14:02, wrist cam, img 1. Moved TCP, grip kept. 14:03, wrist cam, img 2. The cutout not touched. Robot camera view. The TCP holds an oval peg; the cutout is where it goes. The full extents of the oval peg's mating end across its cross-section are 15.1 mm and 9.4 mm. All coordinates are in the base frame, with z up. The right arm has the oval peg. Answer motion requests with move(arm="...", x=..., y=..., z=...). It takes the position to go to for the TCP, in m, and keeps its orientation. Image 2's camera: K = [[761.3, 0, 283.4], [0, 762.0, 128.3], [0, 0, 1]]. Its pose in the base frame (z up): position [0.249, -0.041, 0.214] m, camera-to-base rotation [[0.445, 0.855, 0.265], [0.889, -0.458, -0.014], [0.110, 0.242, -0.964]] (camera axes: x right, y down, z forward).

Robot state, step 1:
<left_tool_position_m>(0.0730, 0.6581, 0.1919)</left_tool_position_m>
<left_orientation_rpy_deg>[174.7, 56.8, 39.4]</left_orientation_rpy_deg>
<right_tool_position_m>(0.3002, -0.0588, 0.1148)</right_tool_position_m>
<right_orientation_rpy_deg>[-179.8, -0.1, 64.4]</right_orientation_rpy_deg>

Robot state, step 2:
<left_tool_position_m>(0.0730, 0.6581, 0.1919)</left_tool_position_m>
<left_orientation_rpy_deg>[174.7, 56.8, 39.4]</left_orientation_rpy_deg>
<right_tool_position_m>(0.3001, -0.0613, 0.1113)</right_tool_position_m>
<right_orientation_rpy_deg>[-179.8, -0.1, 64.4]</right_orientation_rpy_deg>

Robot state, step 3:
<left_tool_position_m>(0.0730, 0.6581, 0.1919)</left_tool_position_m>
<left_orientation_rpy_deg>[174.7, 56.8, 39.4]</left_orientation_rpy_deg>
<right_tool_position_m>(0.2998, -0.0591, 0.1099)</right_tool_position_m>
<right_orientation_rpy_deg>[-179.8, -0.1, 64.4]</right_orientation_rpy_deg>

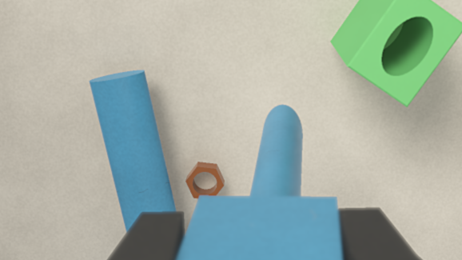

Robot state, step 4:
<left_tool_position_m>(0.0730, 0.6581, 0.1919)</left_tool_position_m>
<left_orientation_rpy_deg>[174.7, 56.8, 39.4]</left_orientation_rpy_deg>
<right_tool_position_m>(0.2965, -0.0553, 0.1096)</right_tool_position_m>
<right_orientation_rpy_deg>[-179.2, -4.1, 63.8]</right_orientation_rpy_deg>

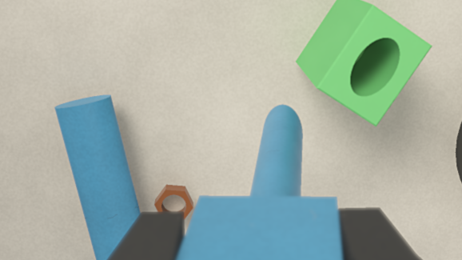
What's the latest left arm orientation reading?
[174.7, 56.8, 39.4]
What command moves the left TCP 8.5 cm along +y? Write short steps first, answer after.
Now at (0.0730, 0.6581, 0.1919)
Move by (0.0000, 0.0850, 0.0000)
x: 0.0730 + 0.0000 = 0.0730
y: 0.6581 + 0.0850 = 0.7431
z: 0.1919 + 0.0000 = 0.1919
Answer: move(arm="left", x=0.0730, y=0.7431, z=0.1919)
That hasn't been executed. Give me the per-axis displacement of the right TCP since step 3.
(-0.0033, 0.0038, -0.0003)
